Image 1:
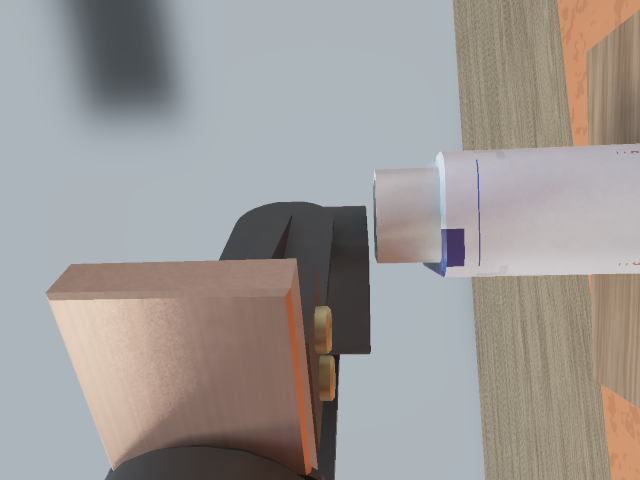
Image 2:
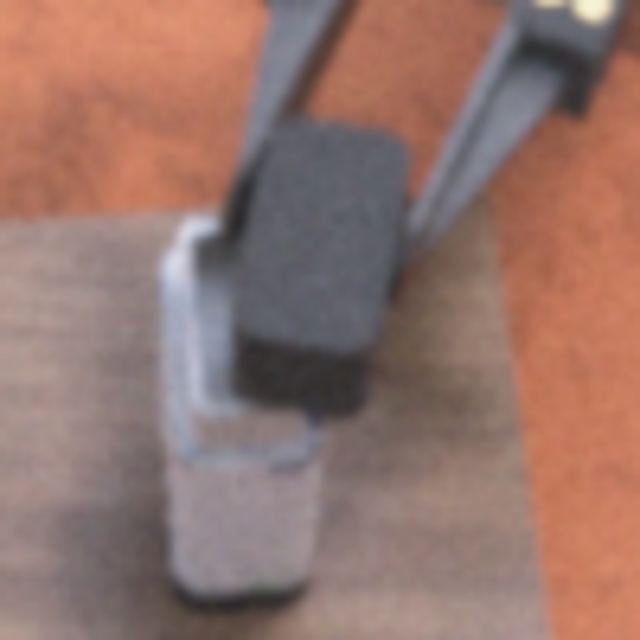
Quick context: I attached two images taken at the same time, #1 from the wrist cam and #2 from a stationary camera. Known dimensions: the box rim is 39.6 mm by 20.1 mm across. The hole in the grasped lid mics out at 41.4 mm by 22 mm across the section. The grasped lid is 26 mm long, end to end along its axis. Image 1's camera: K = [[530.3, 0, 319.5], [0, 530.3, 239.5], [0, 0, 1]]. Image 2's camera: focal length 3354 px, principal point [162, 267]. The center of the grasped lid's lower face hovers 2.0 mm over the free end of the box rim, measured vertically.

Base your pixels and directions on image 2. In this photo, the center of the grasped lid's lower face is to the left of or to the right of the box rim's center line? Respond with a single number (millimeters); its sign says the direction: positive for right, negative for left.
13.0
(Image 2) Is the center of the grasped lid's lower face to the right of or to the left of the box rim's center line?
right
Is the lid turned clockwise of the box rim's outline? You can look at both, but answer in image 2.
Yes.
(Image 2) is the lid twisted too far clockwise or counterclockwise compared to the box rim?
clockwise
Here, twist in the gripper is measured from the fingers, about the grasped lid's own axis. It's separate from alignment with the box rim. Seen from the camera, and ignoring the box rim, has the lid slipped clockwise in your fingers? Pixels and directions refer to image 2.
No
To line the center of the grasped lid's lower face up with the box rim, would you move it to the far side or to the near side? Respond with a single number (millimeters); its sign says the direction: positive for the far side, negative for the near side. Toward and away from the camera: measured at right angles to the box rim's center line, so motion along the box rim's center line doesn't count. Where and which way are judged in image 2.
-1.7
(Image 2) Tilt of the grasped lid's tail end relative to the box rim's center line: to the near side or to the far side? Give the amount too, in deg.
0°
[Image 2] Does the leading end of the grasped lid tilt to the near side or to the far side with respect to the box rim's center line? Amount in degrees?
0°
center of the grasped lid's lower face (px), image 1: [368, 271]
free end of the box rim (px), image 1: [374, 218]
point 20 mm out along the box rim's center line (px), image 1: [293, 220]
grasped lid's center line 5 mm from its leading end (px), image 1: [347, 272]
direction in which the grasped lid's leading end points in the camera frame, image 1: [1.00, -0.02, -0.08]
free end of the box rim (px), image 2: [243, 314]
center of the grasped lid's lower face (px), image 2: [317, 305]
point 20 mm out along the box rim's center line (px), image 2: [246, 258]
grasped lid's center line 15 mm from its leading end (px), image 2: [320, 262]
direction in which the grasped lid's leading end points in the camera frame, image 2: [0.01, 0.51, 0.86]
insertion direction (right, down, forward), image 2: [0.00, 0.50, 0.87]
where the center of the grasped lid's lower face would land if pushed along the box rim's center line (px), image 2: [316, 310]
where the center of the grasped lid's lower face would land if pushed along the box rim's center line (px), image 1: [376, 271]
